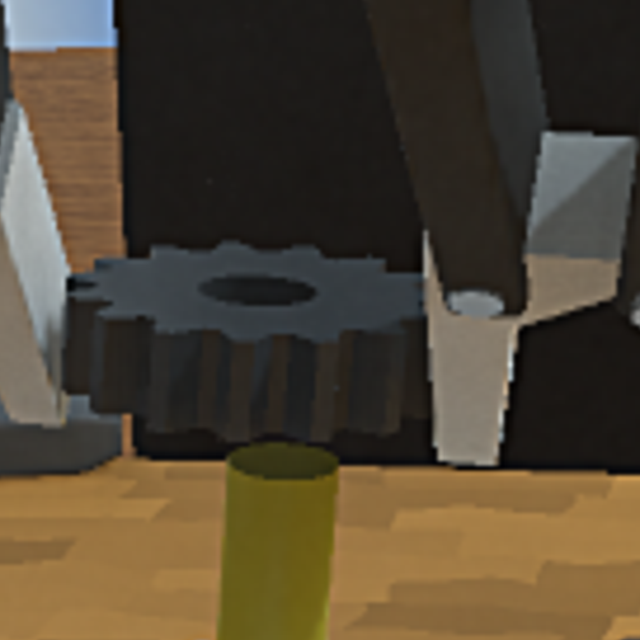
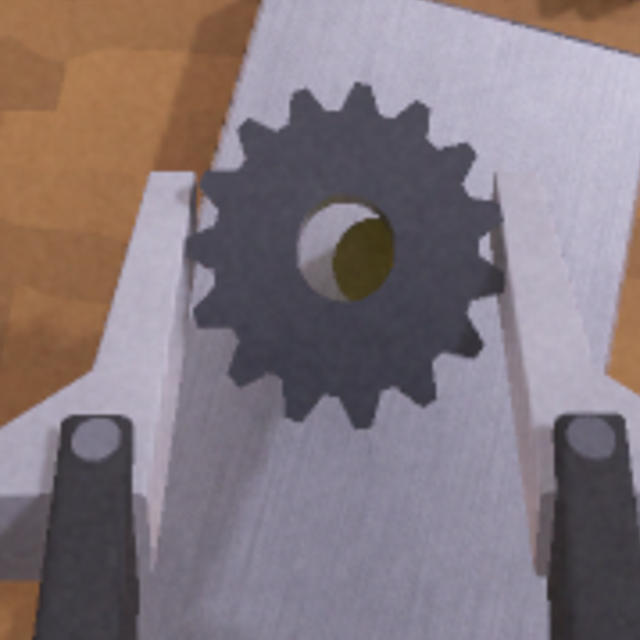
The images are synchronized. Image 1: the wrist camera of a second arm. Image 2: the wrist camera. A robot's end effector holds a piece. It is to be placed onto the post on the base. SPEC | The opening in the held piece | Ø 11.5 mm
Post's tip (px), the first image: [283, 461]
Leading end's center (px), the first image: [250, 386]
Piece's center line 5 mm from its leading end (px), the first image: [253, 337]
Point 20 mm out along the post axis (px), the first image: [296, 264]
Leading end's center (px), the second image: [345, 253]
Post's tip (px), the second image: [375, 263]
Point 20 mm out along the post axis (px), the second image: [379, 260]
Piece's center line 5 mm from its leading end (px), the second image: [345, 250]
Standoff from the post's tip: 7.0 mm
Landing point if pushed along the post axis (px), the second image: [345, 254]
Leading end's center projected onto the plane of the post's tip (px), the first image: [245, 454]

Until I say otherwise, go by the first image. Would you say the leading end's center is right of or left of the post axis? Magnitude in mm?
3.6 mm left

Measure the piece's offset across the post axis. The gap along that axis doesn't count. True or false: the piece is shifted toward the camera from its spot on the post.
False

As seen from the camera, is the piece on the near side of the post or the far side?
far

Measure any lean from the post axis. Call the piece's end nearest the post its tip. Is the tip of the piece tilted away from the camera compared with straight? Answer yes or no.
no

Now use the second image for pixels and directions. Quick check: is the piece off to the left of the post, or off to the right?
It's off to the left.
